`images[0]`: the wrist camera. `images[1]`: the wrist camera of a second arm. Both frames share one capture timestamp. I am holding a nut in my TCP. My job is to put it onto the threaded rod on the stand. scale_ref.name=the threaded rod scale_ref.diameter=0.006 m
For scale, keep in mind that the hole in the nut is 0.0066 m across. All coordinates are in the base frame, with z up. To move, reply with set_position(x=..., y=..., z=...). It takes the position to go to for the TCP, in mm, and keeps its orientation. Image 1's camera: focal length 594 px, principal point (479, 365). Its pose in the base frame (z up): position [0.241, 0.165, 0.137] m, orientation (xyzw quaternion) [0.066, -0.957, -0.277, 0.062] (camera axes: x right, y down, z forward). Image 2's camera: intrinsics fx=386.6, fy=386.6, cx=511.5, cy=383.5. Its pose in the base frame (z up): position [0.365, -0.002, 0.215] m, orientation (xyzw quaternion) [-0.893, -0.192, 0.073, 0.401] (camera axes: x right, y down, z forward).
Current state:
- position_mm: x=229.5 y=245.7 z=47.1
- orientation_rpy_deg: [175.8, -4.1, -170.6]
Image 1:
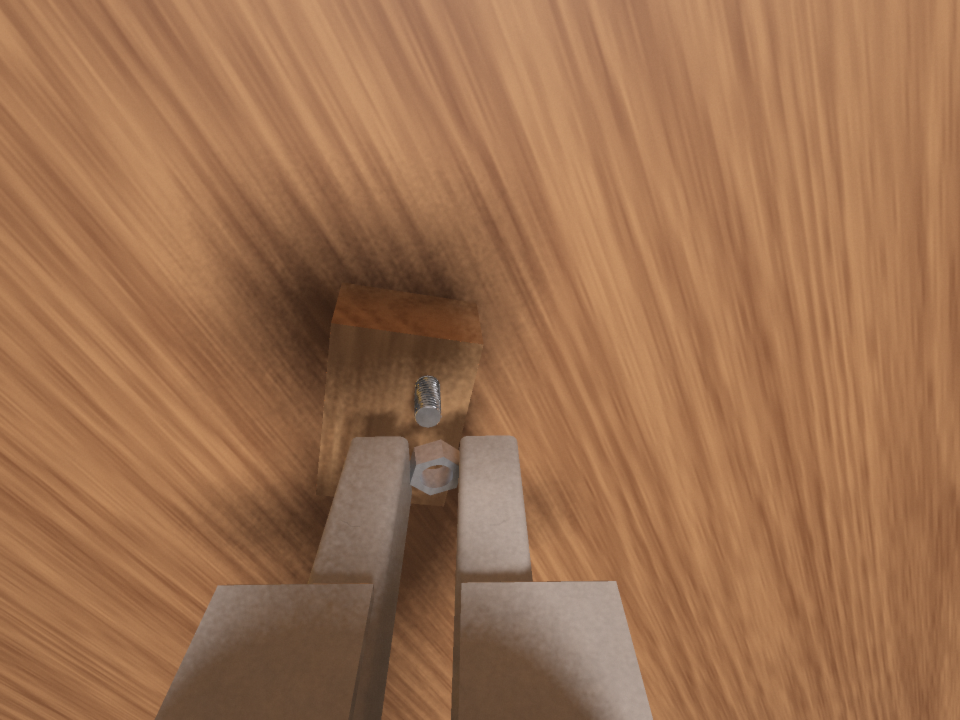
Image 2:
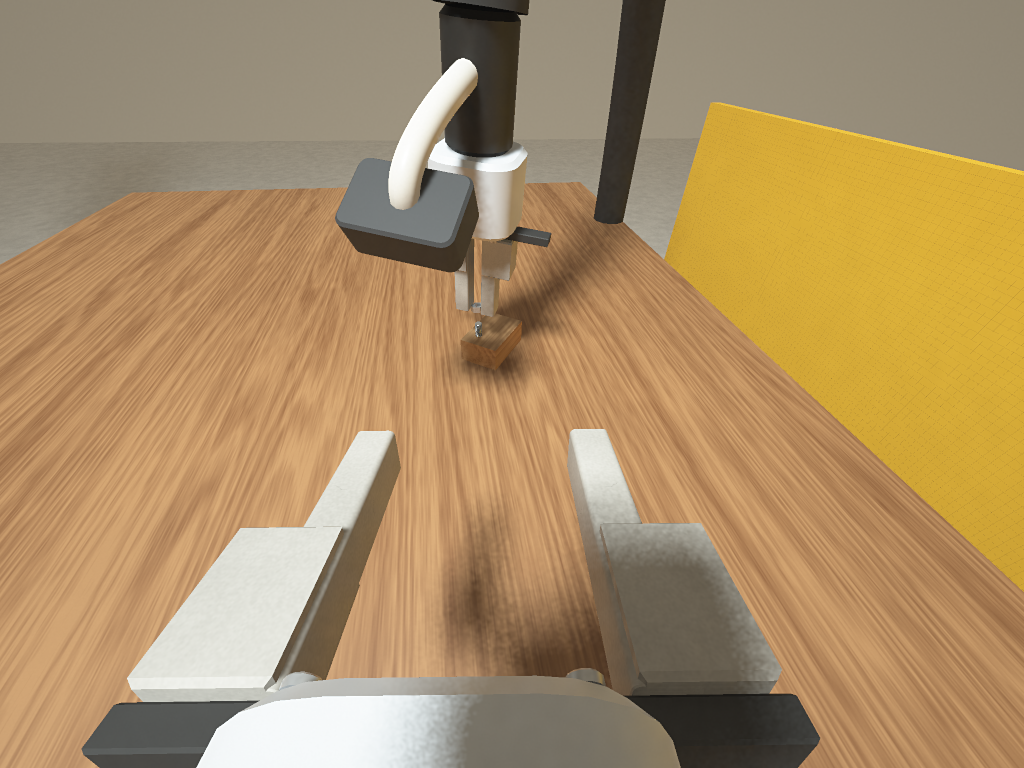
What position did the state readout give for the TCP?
x=229.5 y=245.7 z=47.1
